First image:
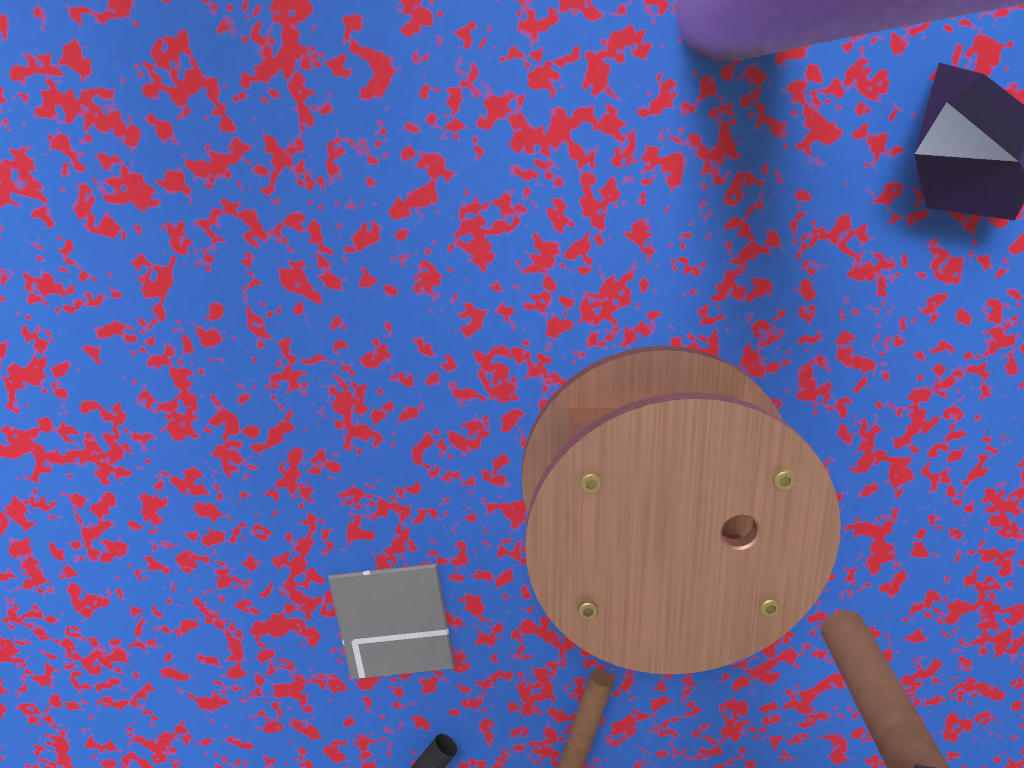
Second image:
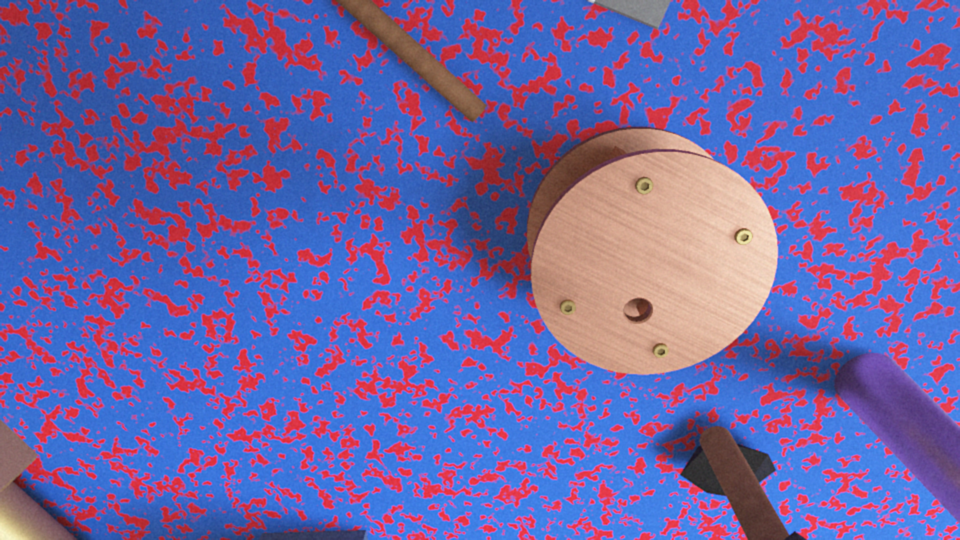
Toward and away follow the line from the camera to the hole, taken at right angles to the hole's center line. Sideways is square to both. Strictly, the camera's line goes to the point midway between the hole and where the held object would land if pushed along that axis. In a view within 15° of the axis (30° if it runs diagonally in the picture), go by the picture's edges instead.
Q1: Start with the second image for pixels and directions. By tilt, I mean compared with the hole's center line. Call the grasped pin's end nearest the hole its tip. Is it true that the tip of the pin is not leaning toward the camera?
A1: Yes
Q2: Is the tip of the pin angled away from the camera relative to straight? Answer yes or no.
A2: yes
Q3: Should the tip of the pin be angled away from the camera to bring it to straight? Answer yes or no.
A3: no
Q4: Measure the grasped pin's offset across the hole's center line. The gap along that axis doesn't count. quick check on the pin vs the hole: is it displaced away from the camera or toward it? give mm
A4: away from the camera, 9 mm
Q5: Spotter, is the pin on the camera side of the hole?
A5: No
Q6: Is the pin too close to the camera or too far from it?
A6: Too far
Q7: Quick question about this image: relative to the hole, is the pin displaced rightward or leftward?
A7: It's displaced rightward.
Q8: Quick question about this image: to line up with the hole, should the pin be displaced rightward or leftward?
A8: It should be displaced leftward.
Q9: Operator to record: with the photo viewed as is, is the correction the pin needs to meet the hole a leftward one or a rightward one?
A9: Leftward
